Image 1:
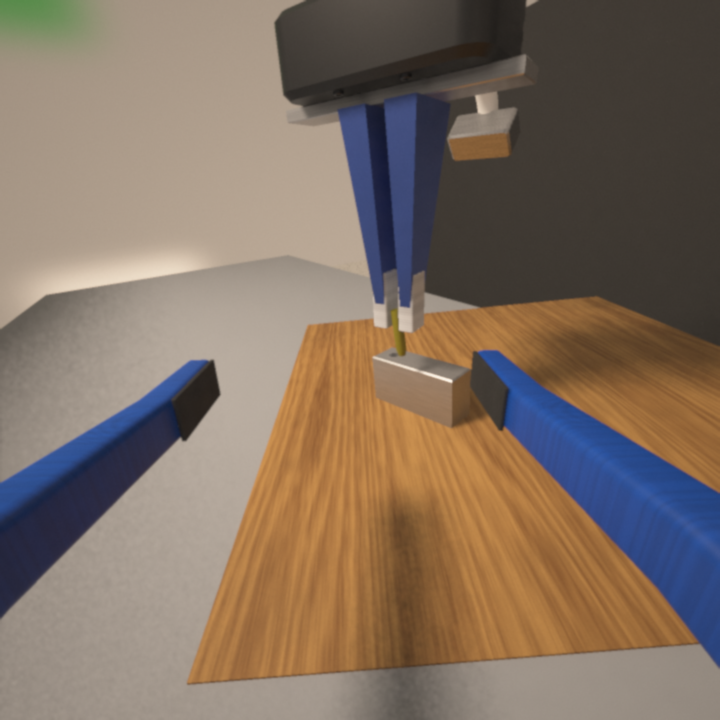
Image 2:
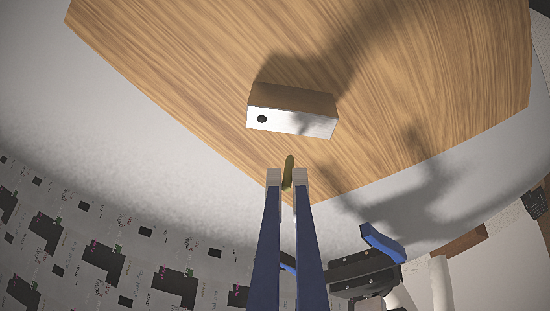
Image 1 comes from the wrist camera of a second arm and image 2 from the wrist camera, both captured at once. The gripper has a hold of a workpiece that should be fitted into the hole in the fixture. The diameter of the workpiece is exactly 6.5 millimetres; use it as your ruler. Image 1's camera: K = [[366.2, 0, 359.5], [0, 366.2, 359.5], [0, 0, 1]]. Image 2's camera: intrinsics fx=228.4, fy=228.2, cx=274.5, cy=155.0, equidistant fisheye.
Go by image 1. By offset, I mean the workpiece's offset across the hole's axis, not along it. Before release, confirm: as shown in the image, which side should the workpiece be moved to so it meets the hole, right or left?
Left

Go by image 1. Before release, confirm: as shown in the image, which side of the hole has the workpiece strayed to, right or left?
Right

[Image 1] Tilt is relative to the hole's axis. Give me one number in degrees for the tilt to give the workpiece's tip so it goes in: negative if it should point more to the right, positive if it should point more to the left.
+5°

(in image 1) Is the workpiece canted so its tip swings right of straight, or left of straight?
Right

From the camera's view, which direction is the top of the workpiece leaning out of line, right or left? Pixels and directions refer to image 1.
Left

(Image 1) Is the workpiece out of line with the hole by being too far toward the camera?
Yes

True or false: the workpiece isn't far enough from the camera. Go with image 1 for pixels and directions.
True
